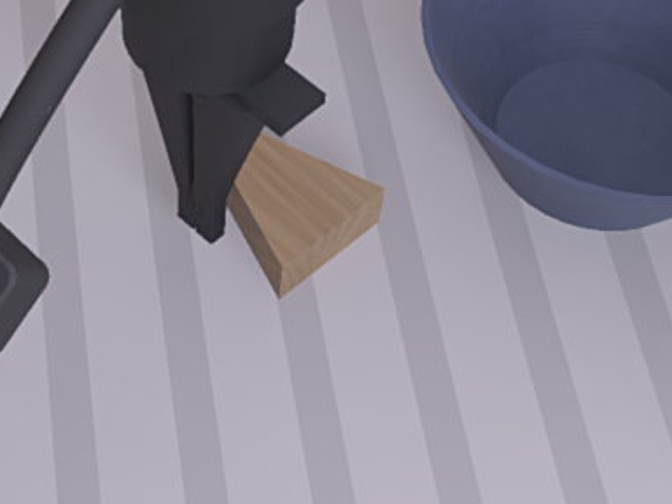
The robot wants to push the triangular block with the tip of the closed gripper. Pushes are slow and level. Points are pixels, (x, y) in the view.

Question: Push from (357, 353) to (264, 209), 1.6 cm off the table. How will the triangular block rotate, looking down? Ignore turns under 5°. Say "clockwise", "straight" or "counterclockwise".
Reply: clockwise
